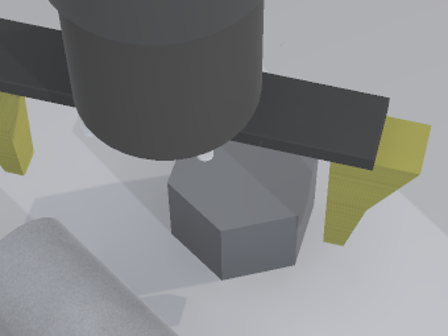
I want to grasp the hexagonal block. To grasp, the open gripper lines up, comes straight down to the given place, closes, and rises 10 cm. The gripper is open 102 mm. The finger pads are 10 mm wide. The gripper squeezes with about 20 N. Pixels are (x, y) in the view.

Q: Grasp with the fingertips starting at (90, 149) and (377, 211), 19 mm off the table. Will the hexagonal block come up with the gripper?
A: Yes.
